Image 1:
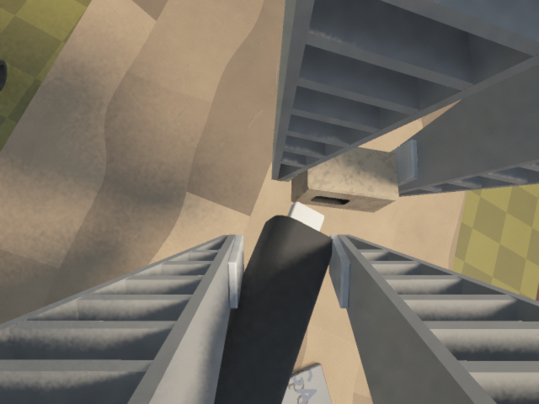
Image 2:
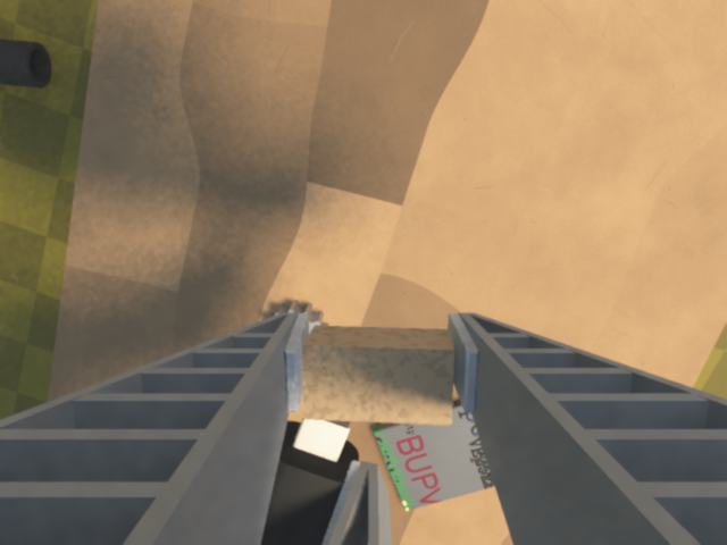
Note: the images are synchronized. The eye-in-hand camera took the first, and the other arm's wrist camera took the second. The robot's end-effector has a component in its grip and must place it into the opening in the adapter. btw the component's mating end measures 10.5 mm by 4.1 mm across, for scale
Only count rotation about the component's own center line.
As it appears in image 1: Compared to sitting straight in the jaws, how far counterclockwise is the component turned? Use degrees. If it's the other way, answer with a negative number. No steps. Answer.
-21.8
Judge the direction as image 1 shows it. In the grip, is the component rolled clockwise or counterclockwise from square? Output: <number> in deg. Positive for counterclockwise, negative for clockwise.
-21.8
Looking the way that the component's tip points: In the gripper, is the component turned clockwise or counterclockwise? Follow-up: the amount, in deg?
21.8° clockwise
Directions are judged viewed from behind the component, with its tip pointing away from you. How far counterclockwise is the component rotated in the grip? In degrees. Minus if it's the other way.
-21.8
